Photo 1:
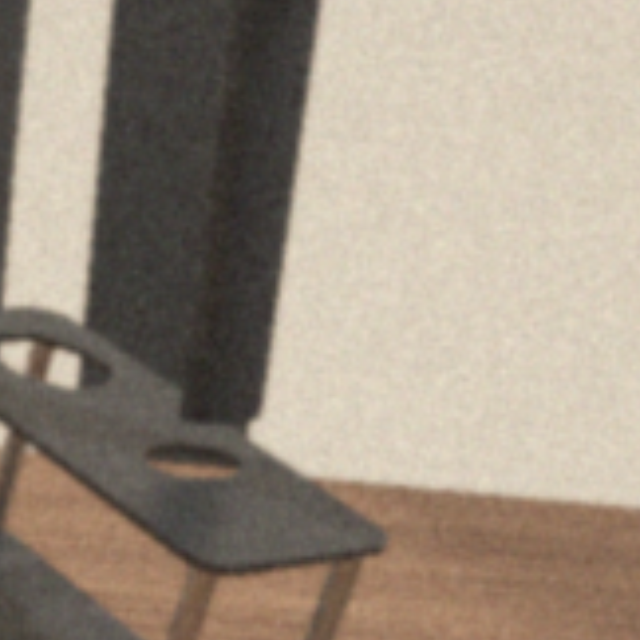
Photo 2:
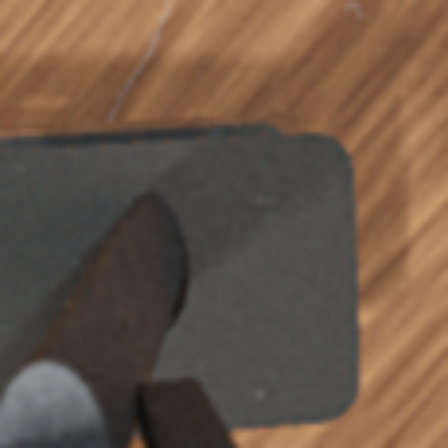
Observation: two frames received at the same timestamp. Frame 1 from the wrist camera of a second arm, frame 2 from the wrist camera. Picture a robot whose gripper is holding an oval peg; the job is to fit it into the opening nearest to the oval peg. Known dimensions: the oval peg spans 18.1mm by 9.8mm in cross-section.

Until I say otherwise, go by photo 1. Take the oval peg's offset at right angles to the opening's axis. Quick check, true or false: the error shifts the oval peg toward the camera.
False
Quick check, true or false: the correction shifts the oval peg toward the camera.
True
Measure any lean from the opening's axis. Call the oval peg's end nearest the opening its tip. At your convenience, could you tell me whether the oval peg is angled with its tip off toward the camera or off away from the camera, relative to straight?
Toward
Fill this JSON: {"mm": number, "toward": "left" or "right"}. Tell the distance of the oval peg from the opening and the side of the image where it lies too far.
{"mm": 2.1, "toward": "right"}
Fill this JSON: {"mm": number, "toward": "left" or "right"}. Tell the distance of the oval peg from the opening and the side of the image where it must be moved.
{"mm": 2.1, "toward": "left"}
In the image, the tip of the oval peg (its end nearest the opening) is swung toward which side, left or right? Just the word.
right
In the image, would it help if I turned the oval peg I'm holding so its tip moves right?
No
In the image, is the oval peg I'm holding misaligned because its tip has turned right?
Yes
